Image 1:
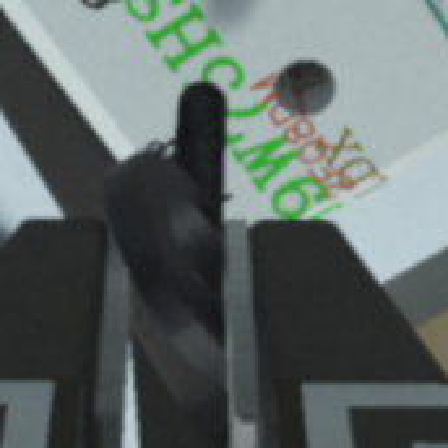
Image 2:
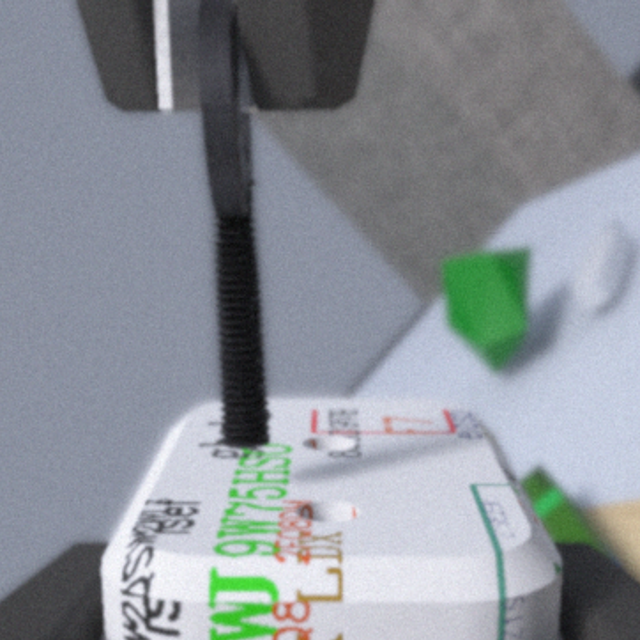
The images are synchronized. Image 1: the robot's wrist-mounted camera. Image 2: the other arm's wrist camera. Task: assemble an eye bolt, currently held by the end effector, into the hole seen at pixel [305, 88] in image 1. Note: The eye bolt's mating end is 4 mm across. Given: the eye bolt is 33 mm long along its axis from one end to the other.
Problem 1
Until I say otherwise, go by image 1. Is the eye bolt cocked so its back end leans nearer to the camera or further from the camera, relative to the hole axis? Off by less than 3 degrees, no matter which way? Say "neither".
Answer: neither

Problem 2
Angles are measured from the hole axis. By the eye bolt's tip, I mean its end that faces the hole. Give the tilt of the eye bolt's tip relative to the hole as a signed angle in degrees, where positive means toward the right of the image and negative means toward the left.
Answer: +2°

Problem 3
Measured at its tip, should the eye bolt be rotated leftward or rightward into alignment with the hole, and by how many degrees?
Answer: Leftward, 2°

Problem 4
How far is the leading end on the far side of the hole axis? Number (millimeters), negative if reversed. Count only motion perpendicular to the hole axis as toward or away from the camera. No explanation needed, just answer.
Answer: -1.4

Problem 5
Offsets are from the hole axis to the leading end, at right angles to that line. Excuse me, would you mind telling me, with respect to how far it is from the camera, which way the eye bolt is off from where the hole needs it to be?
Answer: Too near the camera

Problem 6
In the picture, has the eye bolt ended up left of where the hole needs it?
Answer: Yes

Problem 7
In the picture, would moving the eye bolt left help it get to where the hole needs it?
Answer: No
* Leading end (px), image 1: (202, 102)
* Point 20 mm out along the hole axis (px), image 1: (324, 203)
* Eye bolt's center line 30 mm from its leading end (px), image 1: (188, 300)
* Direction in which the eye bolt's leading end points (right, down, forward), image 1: [0.05, -0.43, 0.90]
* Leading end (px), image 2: (246, 443)
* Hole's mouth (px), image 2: (328, 511)
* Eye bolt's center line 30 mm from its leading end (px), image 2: (224, 41)
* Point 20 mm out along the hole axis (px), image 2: (327, 245)
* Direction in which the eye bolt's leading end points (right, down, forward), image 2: [0.03, 0.96, 0.27]
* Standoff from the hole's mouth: 4.0 mm
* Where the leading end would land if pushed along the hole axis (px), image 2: (247, 491)
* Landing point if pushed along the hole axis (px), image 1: (202, 82)
